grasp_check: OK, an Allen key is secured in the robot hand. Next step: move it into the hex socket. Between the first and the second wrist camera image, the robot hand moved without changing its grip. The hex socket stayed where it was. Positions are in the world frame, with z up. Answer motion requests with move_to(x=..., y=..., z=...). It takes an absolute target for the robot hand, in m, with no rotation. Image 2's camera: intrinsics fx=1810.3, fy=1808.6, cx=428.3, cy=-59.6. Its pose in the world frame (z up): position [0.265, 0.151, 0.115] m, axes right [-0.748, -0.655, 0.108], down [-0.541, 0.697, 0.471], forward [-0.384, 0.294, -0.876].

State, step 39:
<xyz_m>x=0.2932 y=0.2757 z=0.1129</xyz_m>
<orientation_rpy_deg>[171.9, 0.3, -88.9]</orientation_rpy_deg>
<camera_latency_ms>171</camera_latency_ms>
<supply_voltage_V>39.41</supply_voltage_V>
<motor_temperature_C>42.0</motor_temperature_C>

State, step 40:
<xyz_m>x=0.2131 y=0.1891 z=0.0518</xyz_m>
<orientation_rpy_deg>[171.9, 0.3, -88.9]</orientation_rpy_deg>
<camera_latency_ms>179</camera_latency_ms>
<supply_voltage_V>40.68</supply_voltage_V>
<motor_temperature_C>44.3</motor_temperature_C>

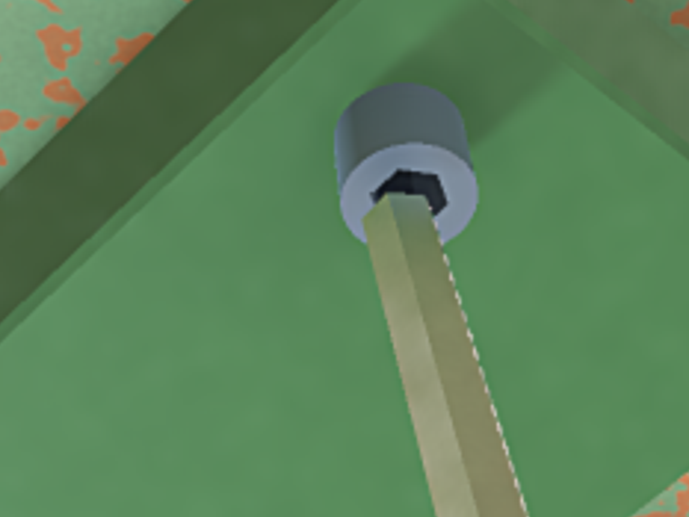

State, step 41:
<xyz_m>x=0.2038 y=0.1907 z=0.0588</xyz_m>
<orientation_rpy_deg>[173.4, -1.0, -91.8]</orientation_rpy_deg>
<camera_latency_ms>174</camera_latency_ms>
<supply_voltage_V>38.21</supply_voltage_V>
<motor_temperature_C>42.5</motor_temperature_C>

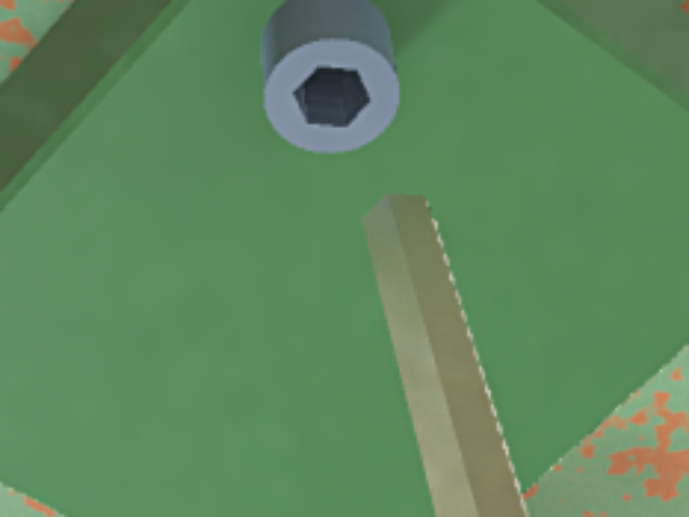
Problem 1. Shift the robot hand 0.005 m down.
move_to(x=0.2038, y=0.1907, z=0.0538)
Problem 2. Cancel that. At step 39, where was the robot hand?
x=0.2932 y=0.2757 z=0.1129
